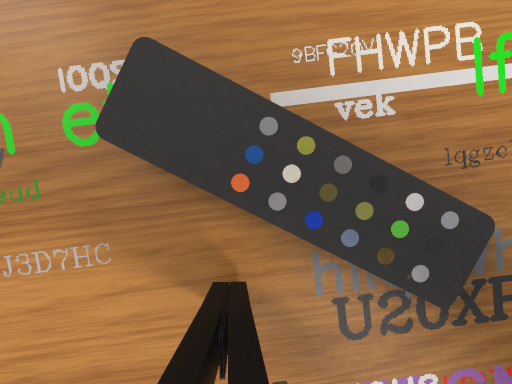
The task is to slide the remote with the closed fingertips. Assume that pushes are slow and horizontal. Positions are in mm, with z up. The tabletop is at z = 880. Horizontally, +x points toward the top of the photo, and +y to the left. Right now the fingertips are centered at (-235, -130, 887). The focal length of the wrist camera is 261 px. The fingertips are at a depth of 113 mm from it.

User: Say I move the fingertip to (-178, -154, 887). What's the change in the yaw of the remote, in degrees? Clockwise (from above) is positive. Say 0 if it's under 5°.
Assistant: 12
